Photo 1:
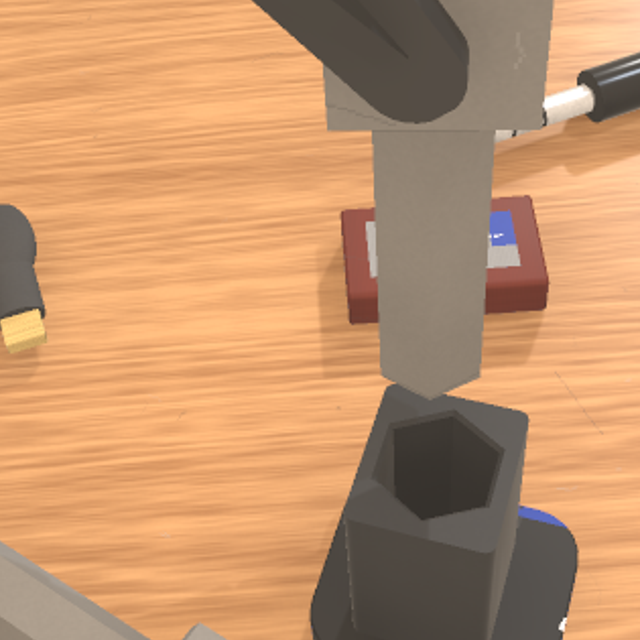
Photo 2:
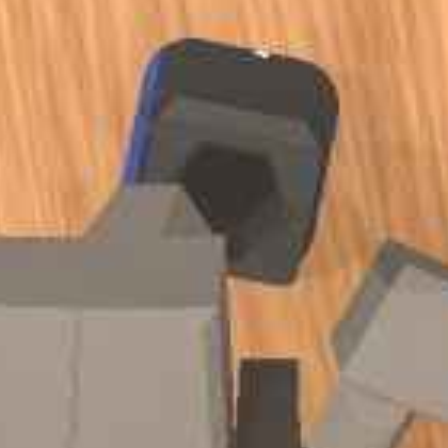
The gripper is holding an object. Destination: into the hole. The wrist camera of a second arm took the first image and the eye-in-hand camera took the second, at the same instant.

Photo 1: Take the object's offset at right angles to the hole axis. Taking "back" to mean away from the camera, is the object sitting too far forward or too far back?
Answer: too far back
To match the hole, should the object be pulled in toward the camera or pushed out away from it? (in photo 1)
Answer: Pulled in
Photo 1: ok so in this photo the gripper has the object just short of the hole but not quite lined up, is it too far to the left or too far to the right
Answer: too far to the left
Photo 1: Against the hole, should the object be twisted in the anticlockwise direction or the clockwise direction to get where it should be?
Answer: clockwise
